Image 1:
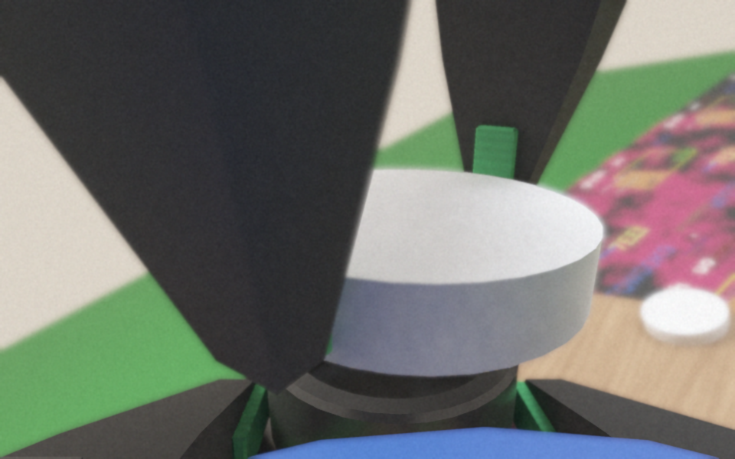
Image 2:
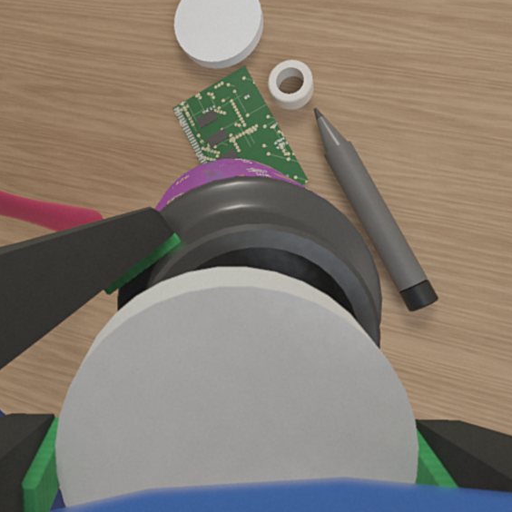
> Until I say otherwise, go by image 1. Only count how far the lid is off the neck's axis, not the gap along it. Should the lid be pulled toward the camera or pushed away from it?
pushed

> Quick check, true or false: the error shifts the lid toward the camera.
True

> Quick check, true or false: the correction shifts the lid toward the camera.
False

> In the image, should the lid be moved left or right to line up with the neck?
Left

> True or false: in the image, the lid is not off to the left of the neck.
True

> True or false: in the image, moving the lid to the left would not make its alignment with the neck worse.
True
